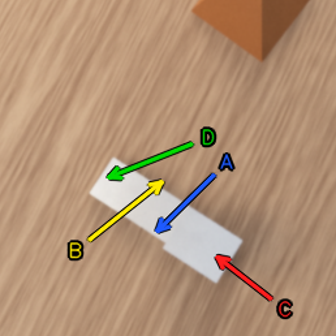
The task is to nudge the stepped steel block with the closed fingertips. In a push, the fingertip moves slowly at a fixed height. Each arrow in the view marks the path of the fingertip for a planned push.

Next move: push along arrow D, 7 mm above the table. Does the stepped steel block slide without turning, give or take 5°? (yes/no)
no

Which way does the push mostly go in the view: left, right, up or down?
left

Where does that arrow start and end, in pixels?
From [191, 144] to [109, 177]
